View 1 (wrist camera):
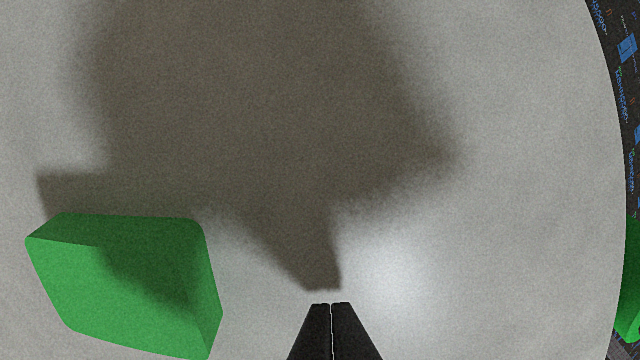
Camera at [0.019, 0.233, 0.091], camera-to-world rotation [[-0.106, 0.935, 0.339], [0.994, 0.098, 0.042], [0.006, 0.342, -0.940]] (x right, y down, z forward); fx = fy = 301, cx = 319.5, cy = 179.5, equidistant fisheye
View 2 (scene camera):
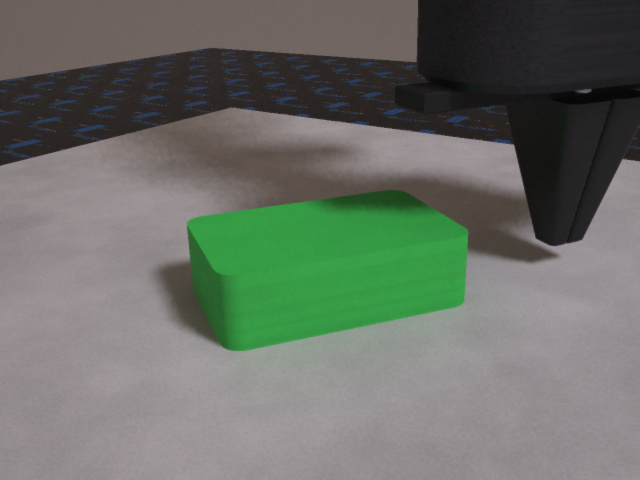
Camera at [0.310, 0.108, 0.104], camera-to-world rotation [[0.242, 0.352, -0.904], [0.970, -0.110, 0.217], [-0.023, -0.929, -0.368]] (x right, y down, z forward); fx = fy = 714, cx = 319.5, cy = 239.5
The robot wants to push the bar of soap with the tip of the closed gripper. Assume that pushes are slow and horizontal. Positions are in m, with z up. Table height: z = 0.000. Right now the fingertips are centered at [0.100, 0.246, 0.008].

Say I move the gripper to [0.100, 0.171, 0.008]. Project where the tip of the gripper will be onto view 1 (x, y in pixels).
[145, 284]

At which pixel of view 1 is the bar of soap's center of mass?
[118, 284]

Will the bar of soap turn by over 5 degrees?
No

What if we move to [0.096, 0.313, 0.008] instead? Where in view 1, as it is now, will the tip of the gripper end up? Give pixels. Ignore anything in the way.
[486, 302]

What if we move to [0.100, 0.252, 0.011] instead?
[347, 316]
